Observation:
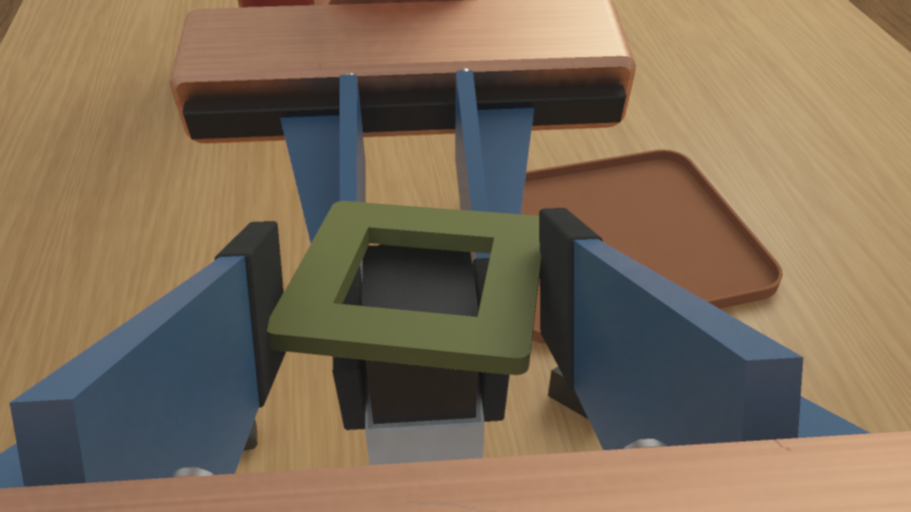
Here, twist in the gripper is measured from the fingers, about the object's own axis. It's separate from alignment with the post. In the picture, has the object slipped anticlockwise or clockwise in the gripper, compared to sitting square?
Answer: clockwise

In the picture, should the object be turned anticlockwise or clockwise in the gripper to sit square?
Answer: anticlockwise

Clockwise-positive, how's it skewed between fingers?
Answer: +13°

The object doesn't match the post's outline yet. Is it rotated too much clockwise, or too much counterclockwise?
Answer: It's rotated too much clockwise.

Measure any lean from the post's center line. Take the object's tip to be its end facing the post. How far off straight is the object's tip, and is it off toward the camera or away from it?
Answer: 9°, toward the camera

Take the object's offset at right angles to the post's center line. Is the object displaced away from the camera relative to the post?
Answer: No

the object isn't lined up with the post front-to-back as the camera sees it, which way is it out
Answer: forward, toward the camera
